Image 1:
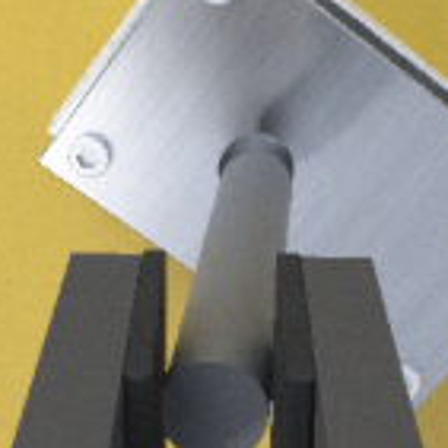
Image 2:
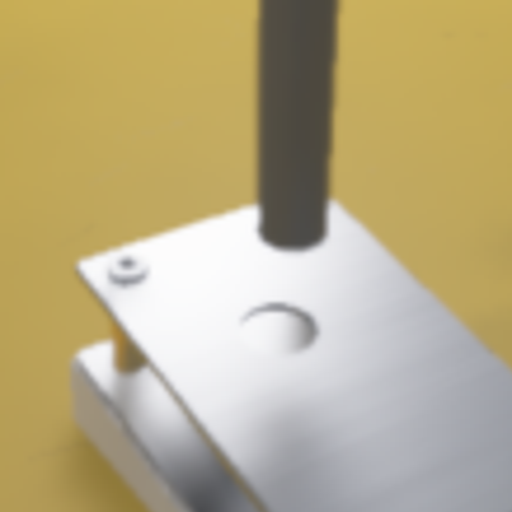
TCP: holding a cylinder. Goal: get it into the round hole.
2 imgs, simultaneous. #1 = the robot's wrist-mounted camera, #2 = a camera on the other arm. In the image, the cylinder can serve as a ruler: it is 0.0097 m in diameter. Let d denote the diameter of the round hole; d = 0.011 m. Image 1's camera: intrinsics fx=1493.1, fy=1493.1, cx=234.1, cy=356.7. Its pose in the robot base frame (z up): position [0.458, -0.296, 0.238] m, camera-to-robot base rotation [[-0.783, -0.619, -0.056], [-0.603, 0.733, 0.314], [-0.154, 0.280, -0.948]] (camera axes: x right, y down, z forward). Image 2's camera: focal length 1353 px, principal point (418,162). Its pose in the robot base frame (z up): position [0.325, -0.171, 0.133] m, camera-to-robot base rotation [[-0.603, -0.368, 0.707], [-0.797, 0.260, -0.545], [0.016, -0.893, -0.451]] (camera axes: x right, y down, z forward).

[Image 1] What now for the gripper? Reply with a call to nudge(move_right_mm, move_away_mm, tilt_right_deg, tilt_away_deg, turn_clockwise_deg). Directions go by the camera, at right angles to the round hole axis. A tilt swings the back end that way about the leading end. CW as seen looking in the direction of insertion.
nudge(0.0, 2.1, 3, 0, 0)
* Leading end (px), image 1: (255,187)
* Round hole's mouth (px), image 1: (256,171)
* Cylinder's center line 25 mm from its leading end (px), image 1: (245,245)
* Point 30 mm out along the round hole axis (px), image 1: (255,235)
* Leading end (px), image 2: (291,231)
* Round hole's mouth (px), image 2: (278,328)
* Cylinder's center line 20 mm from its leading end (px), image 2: (295,103)
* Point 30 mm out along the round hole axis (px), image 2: (293,150)
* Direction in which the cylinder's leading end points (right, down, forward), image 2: [-0.08, 0.83, 0.55]
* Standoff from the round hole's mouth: 15.6 mm
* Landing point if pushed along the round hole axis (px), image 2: (284,319)
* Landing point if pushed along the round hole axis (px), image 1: (256,156)
